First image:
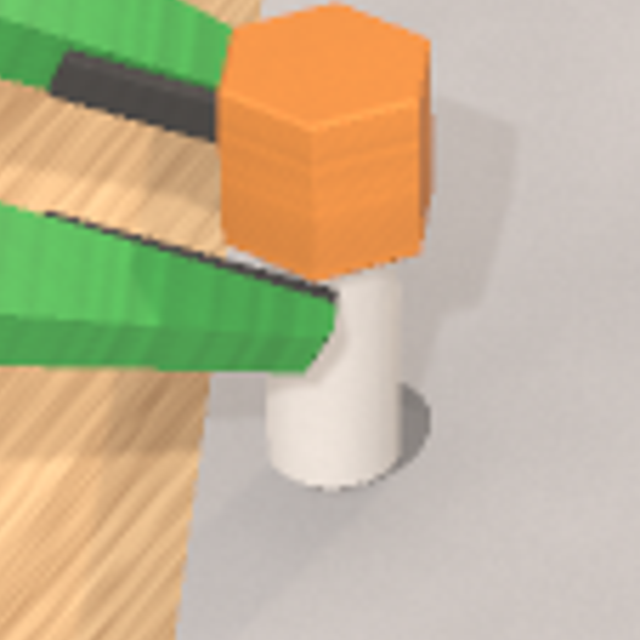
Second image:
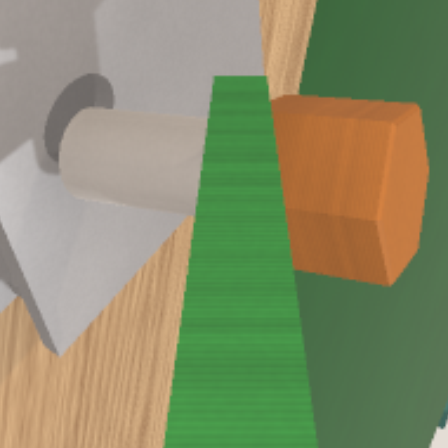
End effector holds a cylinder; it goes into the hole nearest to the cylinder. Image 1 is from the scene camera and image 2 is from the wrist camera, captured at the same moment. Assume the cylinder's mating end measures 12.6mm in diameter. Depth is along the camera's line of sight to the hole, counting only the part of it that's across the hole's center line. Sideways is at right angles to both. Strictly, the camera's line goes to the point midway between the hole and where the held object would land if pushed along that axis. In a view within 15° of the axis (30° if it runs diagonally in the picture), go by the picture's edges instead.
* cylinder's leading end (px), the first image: [334, 451]
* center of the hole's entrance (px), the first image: [364, 432]
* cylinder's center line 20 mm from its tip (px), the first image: [330, 284]
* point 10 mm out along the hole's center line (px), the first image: [336, 364]
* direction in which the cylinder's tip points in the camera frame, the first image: [-0.10, 0.81, 0.58]
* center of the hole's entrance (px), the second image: [80, 118]
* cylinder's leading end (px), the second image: [85, 152]
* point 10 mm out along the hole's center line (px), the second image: [135, 147]
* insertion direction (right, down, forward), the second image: [-0.81, -0.34, 0.47]
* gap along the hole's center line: 2 mm
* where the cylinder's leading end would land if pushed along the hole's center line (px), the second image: [75, 147]
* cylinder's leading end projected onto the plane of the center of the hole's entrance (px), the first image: [339, 464]

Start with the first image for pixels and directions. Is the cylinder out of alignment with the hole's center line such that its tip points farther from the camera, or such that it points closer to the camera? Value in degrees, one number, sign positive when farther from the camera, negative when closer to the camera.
-6

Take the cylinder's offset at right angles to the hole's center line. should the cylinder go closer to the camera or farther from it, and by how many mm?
farther from the camera, 3 mm

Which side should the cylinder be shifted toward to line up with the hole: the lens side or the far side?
the far side

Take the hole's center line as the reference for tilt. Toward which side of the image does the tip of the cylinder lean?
Left

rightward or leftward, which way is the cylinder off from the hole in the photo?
leftward
